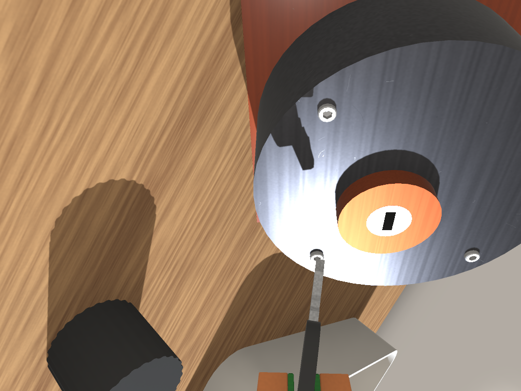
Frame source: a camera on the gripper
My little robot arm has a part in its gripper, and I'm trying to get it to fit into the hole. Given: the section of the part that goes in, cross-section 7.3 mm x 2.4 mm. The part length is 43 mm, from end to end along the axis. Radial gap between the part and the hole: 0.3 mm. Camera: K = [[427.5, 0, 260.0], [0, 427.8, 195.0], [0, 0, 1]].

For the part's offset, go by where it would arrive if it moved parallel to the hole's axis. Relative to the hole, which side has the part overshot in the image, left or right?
Left
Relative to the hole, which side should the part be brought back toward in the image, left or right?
Right
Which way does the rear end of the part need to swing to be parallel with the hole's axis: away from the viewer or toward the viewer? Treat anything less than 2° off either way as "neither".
toward
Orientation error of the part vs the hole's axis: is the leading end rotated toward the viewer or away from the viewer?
toward
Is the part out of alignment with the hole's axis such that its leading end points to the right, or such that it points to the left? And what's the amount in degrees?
13° right
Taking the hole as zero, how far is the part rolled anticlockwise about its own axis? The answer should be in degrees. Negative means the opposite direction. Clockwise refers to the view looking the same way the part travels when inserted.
-1
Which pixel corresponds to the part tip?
[320, 260]
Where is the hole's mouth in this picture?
[388, 221]
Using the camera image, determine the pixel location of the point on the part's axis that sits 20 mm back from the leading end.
[312, 330]
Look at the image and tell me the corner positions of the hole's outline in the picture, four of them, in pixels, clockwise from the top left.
[385, 212], [396, 212], [391, 230], [381, 230]
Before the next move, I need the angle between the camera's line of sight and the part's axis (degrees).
68
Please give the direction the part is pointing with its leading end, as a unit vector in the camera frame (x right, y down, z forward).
[0.18, -0.85, 0.49]
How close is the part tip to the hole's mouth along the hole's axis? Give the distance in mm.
12 mm
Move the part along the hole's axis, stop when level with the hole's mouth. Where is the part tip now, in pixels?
[317, 231]
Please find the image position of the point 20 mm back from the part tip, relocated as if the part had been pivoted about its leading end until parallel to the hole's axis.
[326, 322]
